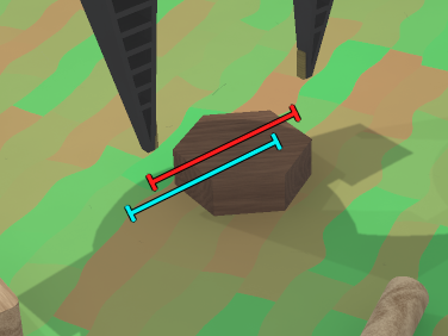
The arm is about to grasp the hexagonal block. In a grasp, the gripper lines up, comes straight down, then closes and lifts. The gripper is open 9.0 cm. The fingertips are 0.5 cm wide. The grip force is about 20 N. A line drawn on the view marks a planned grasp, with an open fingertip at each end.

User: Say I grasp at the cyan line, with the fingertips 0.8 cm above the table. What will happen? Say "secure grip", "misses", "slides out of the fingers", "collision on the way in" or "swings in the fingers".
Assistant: collision on the way in
